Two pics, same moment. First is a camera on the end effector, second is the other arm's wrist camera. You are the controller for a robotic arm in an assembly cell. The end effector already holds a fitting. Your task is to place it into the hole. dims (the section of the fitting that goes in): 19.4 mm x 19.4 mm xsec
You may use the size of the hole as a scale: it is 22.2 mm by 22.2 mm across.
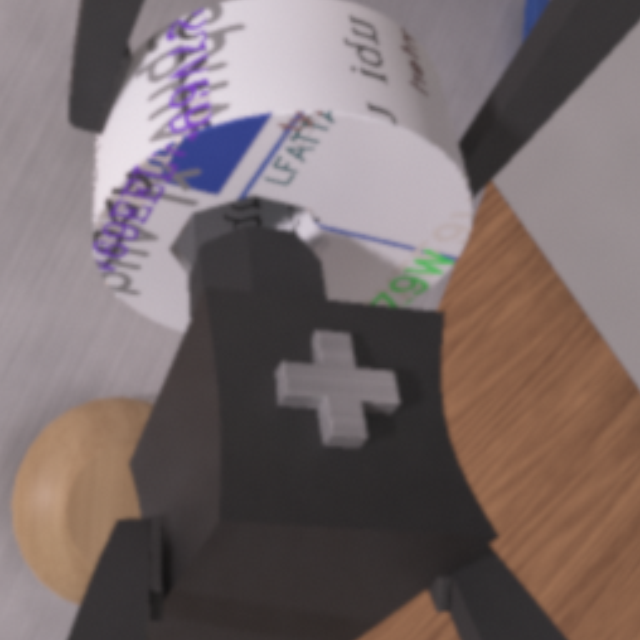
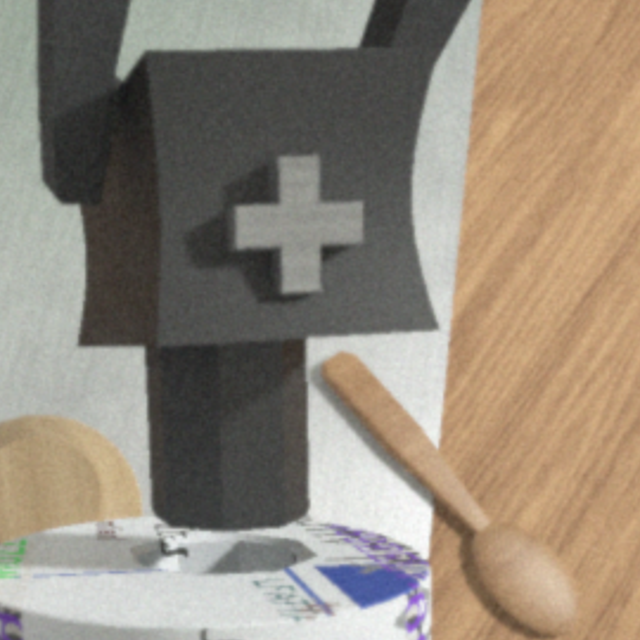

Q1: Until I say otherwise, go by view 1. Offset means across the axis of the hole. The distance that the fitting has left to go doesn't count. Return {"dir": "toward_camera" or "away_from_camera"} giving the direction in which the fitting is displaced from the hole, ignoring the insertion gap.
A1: {"dir": "toward_camera"}
